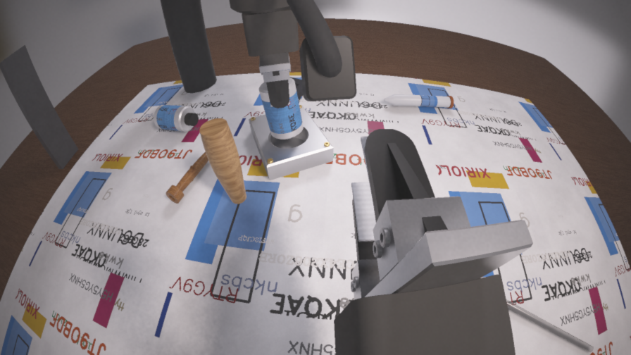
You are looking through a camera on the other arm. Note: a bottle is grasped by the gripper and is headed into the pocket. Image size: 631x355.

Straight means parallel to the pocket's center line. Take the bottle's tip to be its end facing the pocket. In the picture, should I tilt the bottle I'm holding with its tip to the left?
Yes
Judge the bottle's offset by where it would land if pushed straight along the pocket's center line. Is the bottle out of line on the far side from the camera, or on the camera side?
On the far side from the camera, 2.9 mm.
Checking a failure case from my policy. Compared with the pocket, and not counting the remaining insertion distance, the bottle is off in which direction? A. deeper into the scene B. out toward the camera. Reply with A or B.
A
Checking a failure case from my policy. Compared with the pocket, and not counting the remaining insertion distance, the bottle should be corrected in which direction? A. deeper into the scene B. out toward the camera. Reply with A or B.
B
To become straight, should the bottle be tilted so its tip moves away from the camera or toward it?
It should be tilted so its tip moves away from the camera.
